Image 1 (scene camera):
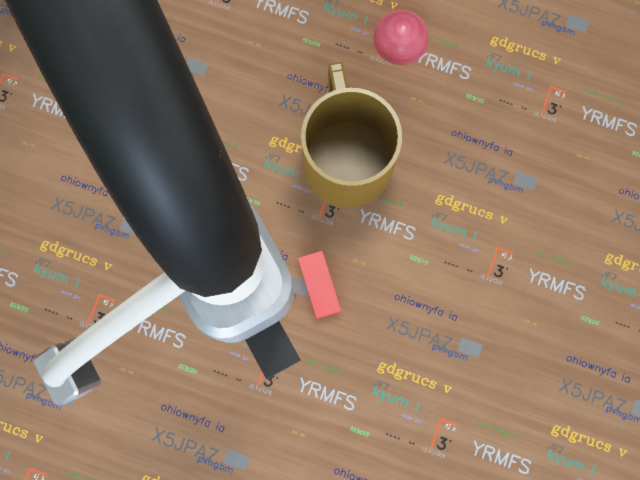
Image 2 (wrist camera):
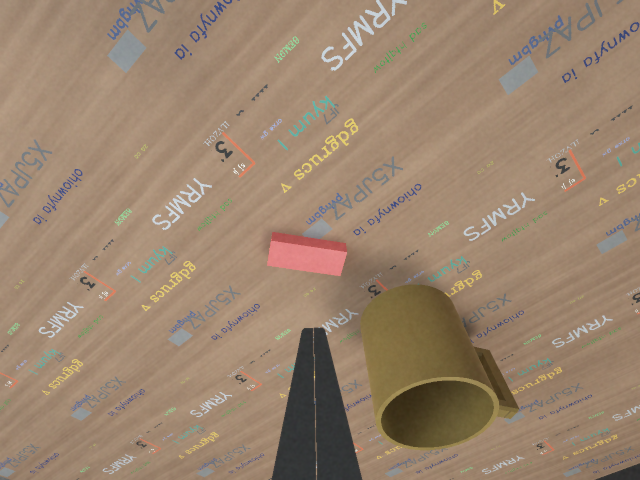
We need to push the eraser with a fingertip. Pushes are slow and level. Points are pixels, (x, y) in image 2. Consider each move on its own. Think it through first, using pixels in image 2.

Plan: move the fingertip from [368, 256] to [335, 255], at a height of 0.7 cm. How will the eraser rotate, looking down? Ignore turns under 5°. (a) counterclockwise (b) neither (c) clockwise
Center of mass: [306, 254]
The line of the push goes through the center of mass.
That leaves almost no lever to turn it.
Answer: b

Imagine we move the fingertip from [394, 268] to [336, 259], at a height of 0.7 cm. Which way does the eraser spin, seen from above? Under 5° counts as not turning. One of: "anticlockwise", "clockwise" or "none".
Center of mass: [306, 254]
The line of the push goes through the center of mass.
That leaves almost no lever to turn it.
Answer: none
